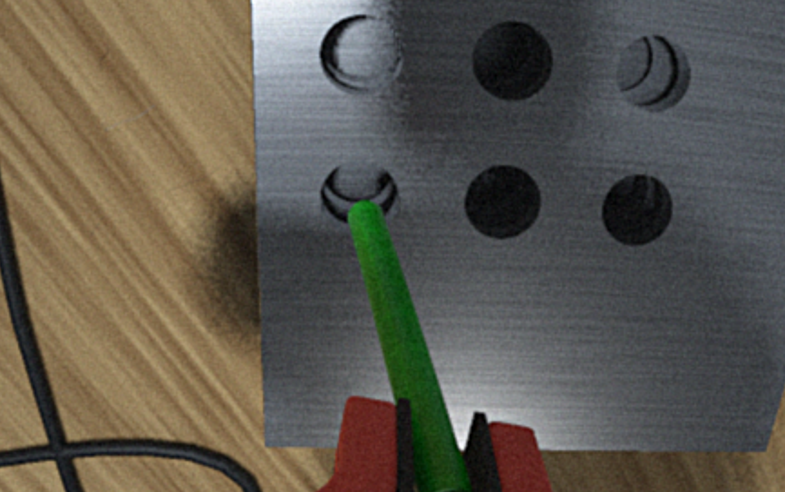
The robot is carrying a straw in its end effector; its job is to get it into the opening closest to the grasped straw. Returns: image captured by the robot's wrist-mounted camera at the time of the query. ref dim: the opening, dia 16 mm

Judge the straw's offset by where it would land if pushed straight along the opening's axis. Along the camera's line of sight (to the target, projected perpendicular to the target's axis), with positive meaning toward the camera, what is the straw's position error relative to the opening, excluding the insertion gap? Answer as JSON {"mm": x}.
{"mm": 3.7}
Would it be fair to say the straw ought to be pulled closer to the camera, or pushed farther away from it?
pushed
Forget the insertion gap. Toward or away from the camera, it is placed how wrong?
Too much toward the camera
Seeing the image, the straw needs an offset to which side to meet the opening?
The left
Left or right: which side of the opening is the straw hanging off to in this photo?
right
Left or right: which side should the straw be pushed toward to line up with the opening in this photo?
left
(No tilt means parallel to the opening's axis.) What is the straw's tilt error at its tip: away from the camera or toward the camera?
The tip is off by 9° toward the camera.
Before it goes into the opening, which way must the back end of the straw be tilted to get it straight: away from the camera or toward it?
The back end must be tilted 9° toward the camera.
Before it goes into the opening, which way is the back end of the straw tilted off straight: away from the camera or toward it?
The back end is tilted 9° away from the camera.
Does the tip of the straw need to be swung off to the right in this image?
Yes.
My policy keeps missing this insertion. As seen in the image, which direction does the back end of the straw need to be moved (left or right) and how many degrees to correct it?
Left, 5 degrees
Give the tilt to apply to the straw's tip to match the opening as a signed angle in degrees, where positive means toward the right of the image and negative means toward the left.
+5°
